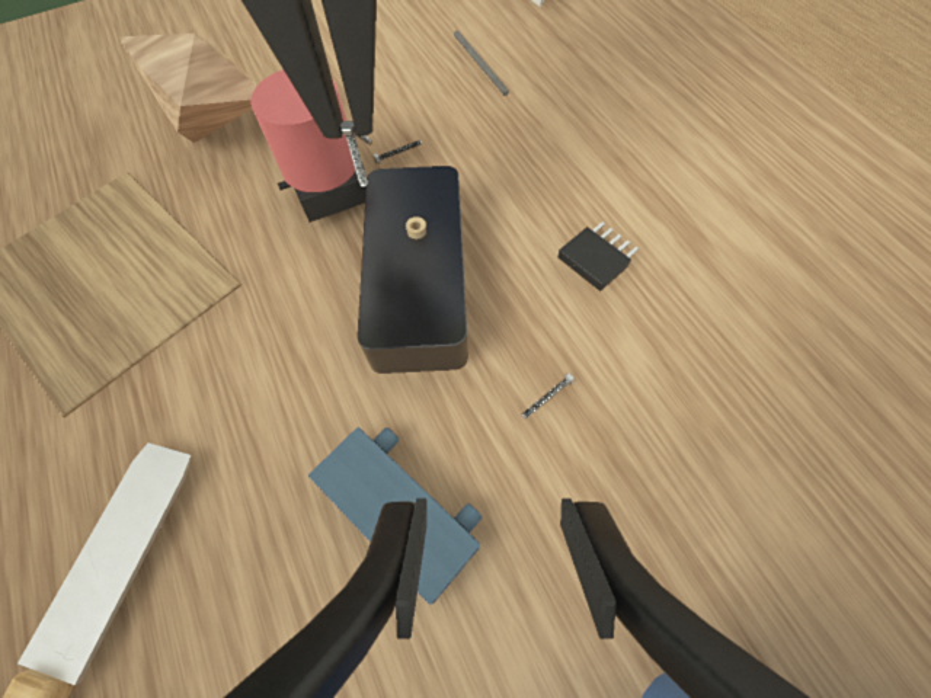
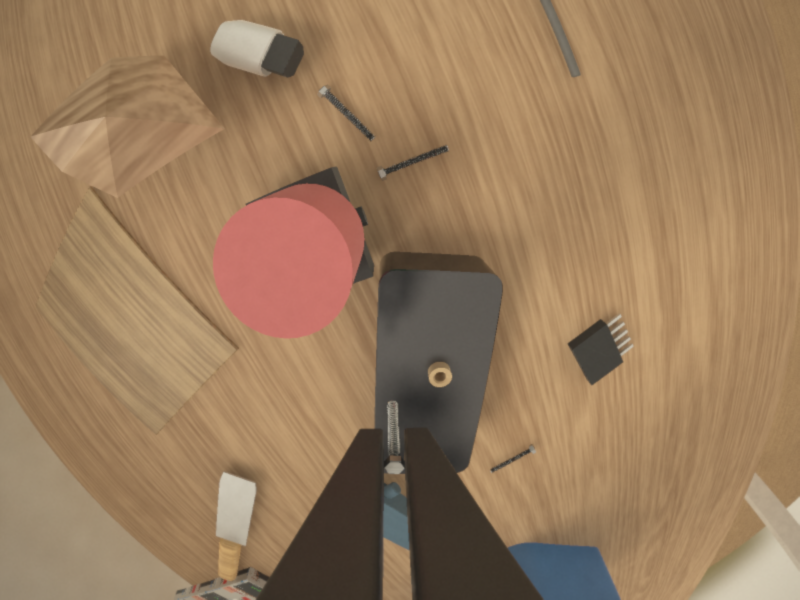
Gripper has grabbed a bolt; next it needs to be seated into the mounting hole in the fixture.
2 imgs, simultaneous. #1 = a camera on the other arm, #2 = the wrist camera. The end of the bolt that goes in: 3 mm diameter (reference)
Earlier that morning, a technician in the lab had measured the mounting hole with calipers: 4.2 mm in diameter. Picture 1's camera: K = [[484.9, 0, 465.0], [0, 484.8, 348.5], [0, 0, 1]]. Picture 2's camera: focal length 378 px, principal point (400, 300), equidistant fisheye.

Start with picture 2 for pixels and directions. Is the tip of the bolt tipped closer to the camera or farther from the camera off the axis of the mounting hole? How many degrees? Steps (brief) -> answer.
Tip at (392, 404)
20 mm back along its center line: (394, 449)
If it were straight, that would be at (394, 449)
The difference has a component of 0.0 px farther from the camera
At about 2.76 px/mm, that's 0.0 / 2.76 = 0.0 mm
Its tail end leans asin(0.0 / 20) = 0° that way
Answer: 0 degrees
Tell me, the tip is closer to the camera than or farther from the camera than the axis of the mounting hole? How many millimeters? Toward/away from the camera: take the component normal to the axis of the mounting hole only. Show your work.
Picture 2: tip at (392, 404), mounting hole at (440, 377)
Picture 1: tip at (363, 183), mounting hole at (415, 224)
Let g be the gap along the axis, d the offset away from picture 2's camera, and s the offset to the right in picture 2
s ≈ -16.6 mm
In picture 2 it looks 4.6 mm out along the axis: 0.56 g + 0.82 d + 0.09 s = 4.6
In picture 1 it looks 18.1 mm out along the axis: 0.65 g - 0.76 d + 0.04 s = 18.1
Solving: g = 20.9 mm, d = -6.8 mm
Answer: 6.8 mm closer
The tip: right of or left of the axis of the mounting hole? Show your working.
Tip at (392, 404), mounting hole at (440, 377)
Gap along the axis ≈ 20.9 mm
Pushed straight in, it lands at (391, 368)
Its miss has a component of 47.4 px left
Scale that way ≈ 2.85 px/mm
Offset = 47.4 / 2.85 = 16.6 mm
Answer: Left
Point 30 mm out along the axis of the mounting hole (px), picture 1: (406, 169)
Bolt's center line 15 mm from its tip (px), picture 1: (355, 152)
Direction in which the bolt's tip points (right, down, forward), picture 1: [0.02, 0.44, 0.90]
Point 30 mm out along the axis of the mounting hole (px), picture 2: (453, 432)
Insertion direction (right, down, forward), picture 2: [-0.04, -0.36, 0.93]
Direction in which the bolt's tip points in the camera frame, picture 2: [-0.04, -0.36, 0.93]
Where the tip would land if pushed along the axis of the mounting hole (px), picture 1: (374, 220)
